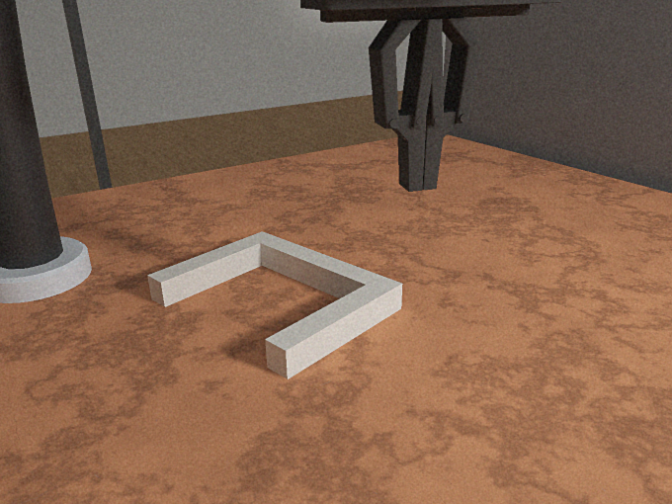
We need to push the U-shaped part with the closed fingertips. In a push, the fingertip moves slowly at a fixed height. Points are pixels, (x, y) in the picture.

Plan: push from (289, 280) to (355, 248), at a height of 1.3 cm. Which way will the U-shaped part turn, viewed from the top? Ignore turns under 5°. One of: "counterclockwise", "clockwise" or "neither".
neither
